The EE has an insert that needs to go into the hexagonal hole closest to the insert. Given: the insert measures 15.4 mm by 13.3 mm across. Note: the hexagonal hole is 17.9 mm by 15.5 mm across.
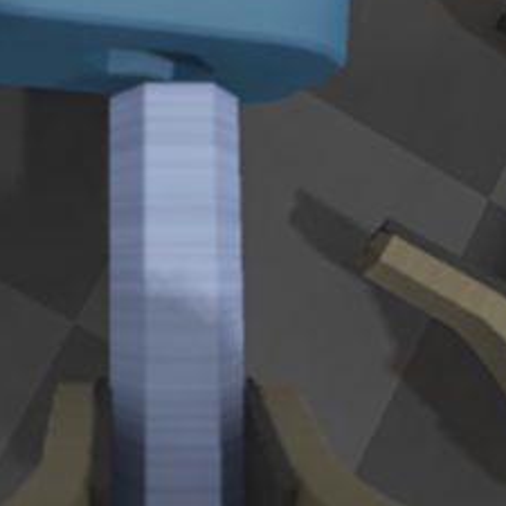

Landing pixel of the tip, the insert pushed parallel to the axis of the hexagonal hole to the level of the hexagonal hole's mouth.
(176, 59)

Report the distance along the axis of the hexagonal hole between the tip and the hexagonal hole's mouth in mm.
4.8 mm

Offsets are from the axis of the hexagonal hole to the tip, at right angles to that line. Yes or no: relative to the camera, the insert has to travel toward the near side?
No

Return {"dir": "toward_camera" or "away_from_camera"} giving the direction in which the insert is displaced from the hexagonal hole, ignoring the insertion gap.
{"dir": "toward_camera"}

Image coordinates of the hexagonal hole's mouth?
(148, 64)

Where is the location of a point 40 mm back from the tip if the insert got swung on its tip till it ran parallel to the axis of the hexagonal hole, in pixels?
(148, 435)

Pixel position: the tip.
(174, 98)

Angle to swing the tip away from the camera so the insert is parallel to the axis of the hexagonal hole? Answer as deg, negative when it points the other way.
-3

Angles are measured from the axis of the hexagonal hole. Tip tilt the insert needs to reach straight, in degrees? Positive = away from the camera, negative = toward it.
-3°

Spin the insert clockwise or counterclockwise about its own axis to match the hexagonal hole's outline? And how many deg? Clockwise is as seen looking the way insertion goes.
clockwise, 6°

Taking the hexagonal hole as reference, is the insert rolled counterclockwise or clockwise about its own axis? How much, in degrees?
counterclockwise, 6°

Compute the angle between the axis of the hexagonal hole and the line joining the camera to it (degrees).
77°

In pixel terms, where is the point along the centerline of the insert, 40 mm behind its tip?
(177, 441)

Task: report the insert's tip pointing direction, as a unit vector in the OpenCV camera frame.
[0.00, -0.99, 0.14]

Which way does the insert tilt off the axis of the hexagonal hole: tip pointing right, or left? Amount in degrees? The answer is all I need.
left, 5°

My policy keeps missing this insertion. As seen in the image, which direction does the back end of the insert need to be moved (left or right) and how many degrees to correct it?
Left, 5 degrees
